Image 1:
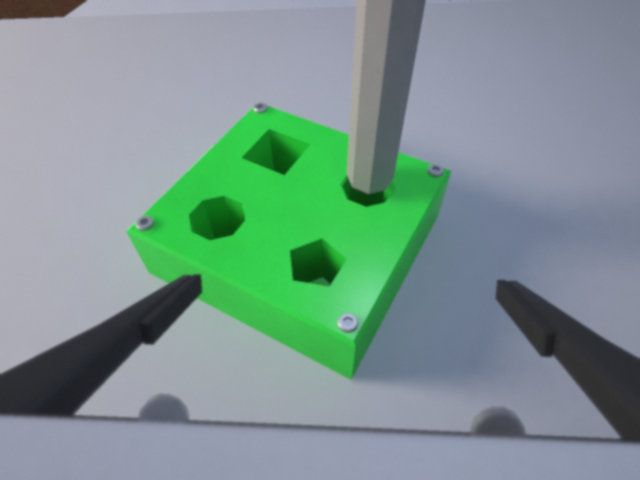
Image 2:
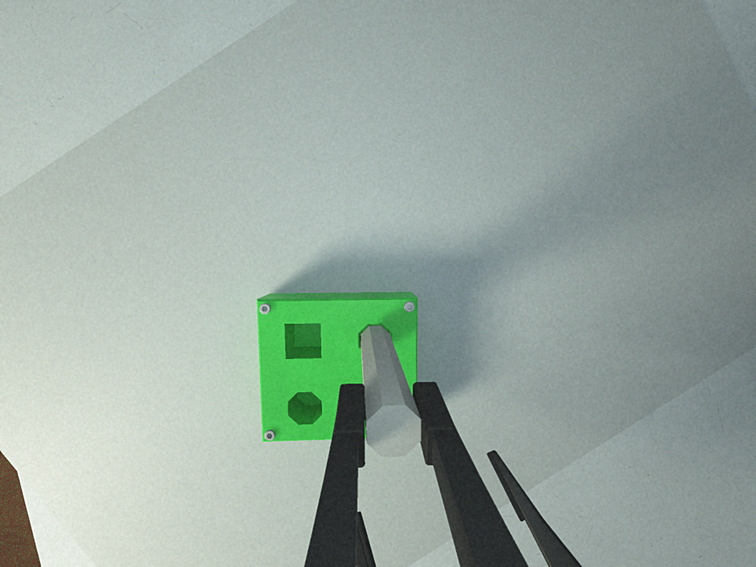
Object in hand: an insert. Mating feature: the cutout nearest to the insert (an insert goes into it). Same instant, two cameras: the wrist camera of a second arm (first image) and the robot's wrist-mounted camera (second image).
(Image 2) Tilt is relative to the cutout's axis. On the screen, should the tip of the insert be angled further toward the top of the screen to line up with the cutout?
No
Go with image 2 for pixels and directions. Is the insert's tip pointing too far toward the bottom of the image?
No
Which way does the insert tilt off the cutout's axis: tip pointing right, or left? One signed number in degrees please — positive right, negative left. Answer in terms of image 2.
-1
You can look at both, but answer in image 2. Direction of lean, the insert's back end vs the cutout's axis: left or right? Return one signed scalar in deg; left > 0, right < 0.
-1
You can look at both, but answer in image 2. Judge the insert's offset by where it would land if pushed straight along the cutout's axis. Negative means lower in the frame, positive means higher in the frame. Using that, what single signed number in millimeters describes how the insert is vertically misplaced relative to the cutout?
+1 mm
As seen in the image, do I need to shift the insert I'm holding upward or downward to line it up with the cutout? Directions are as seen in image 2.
downward
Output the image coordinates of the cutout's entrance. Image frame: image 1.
(367, 186)
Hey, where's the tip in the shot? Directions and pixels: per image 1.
(370, 175)
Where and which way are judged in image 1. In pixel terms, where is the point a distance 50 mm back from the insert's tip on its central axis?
(383, 66)
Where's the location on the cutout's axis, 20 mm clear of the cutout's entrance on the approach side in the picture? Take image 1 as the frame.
(371, 148)
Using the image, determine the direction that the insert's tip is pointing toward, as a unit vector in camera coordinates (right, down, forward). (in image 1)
[0.01, 0.56, 0.83]
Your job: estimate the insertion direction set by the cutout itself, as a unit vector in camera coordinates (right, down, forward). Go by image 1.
[0.01, 0.60, 0.80]
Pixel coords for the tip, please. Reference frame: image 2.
(375, 339)
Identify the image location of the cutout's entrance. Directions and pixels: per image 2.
(375, 339)
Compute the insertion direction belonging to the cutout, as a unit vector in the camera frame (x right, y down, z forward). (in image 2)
[-0.04, -0.09, 1.00]
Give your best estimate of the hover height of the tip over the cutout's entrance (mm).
5 mm
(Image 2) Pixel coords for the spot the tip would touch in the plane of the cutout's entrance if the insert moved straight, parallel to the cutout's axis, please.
(375, 337)
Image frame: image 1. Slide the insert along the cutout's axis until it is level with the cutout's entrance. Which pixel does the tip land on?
(369, 184)
